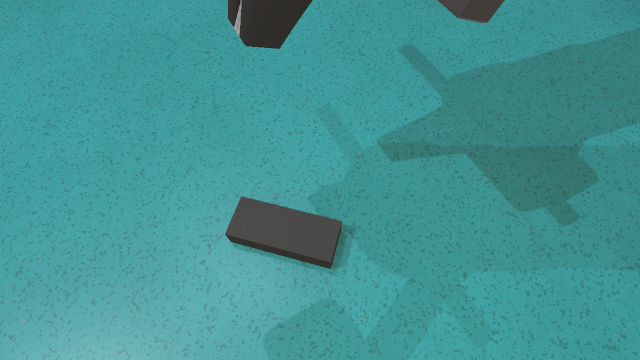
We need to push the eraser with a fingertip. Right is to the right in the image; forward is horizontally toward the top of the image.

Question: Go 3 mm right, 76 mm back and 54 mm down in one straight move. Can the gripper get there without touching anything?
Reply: Yes.
